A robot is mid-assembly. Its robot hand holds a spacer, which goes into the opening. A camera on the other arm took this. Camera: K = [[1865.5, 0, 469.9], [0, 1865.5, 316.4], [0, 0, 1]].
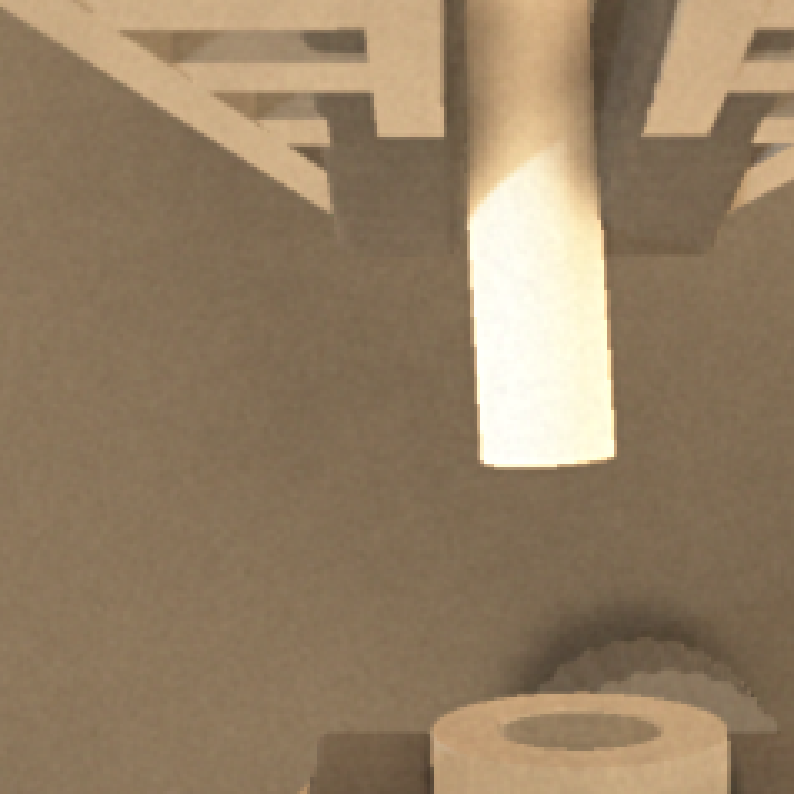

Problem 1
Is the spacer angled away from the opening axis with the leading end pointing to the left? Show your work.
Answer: Leading end at (548, 457)
20 mm back along its center line: (529, 123)
If it were straight, that would be at (544, 123)
The difference has a component of 14.7 px to the left
At about 16.76 px/mm, that's 14.7 / 16.76 = 0.9 mm
Its back end leans asin(0.9 / 20) = 3° that way, so its leading end points to the right
Answer: no

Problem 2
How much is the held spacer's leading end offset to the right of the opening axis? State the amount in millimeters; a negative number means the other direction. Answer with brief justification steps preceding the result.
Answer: Leading end at (548, 457), opening at (579, 727)
Gap along the axis ≈ 15.8 mm
Pushed straight in, it lands at (551, 718)
Its miss has a component of 27.8 px to the left
Scale that way ≈ 16.76 px/mm
Offset = 27.8 / 16.76 = 1.7 mm
Answer: -1.7
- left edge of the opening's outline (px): (499, 727)
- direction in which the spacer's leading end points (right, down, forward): [0.06, 1.00, 0.04]
